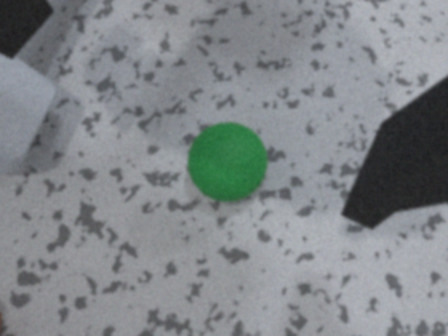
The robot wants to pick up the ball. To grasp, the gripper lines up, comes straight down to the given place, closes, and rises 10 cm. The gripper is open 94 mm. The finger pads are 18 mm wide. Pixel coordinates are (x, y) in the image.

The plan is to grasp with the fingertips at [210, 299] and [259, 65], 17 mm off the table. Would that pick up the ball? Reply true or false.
true
